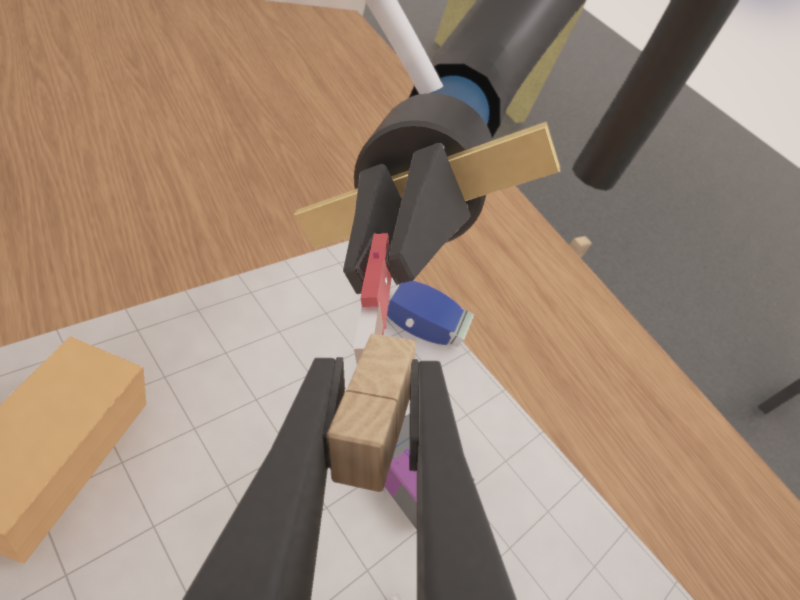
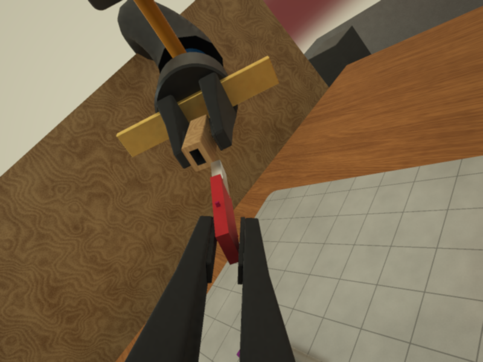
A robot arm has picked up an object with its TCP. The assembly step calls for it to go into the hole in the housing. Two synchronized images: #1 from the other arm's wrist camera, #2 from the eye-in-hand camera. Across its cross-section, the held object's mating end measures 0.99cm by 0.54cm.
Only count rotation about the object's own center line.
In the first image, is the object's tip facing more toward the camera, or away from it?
Toward
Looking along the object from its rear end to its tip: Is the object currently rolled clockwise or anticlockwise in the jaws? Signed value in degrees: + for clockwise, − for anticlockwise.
-19
